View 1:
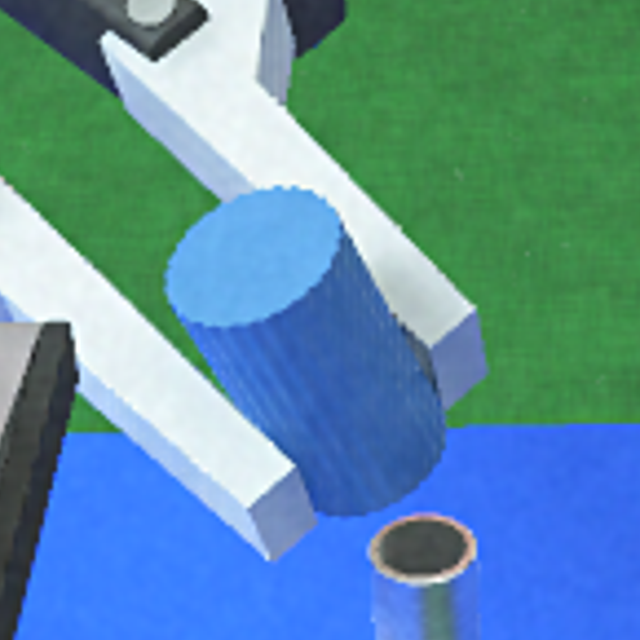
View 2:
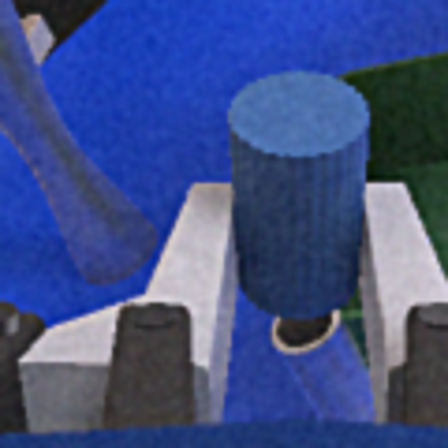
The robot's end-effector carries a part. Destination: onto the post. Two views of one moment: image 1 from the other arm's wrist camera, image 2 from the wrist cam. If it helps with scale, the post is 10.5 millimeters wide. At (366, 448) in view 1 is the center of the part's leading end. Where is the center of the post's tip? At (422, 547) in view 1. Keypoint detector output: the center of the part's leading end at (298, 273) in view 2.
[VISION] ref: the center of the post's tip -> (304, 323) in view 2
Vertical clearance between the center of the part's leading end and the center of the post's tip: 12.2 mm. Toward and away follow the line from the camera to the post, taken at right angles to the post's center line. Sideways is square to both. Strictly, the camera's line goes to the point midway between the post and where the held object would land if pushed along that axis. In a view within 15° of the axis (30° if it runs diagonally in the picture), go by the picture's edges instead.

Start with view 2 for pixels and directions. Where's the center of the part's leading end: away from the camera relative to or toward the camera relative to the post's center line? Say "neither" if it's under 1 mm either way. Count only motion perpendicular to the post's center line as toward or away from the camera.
toward
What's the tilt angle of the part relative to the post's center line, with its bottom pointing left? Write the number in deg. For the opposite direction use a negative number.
19.0
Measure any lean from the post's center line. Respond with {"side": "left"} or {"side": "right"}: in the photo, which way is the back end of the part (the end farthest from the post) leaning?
{"side": "right"}
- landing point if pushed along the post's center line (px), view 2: (329, 331)
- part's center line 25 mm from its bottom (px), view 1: (260, 269)
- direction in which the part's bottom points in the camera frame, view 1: [0.30, 0.59, 0.75]
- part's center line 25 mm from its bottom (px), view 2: (298, 124)
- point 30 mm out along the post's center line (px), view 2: (219, 171)
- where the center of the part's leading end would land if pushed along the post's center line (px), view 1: (374, 549)
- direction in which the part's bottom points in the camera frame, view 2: [0.00, 0.72, 0.69]
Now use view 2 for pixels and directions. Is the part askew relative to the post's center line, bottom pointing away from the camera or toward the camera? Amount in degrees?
away, 8.8 deg
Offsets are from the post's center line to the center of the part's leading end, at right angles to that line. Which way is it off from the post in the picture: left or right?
Right
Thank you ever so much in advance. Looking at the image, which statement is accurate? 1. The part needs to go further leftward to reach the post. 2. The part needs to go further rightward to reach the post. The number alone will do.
1
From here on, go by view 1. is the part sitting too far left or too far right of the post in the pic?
too far left
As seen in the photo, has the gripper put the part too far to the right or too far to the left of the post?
It has put it too far to the left.
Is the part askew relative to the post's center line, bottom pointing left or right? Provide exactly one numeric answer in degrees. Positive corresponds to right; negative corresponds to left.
17.9
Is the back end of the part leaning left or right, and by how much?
Left, 17.9°
